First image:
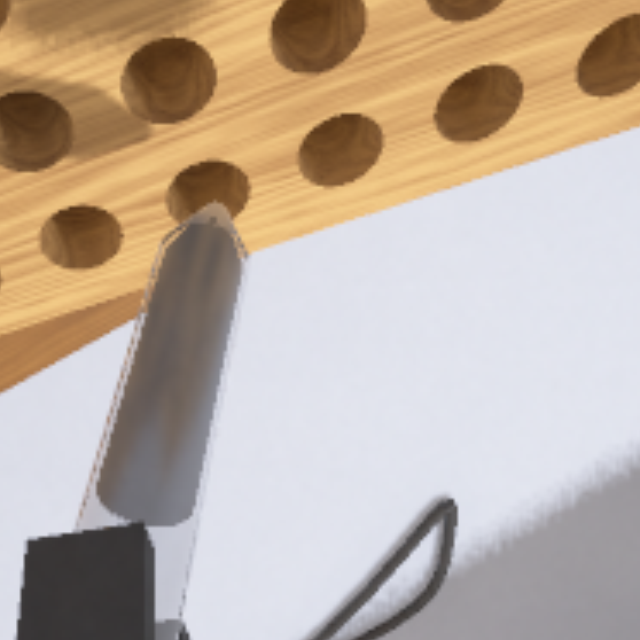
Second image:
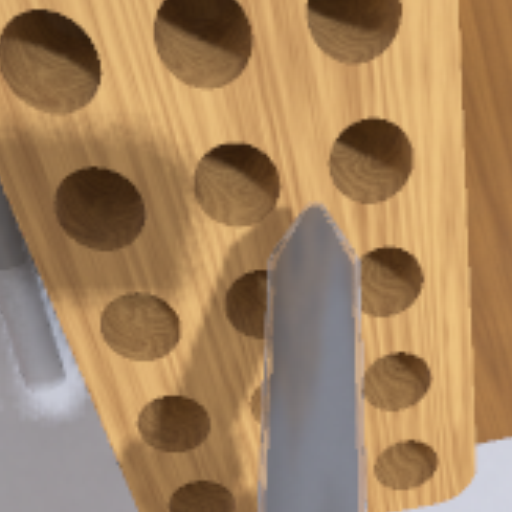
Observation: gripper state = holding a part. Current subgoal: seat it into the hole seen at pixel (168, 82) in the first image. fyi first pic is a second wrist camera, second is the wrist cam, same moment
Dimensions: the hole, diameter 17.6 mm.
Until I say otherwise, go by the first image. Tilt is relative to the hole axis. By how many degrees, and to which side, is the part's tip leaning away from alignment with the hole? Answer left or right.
17.2 degrees, right

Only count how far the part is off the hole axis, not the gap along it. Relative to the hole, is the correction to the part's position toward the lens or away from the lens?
Toward the lens

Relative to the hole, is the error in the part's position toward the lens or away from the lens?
Away from the lens

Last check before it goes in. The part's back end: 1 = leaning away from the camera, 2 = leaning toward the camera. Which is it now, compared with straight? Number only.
2

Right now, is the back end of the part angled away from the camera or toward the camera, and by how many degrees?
Toward the camera, 8.5 degrees

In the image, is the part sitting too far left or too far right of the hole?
Right

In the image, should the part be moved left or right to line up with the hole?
Left
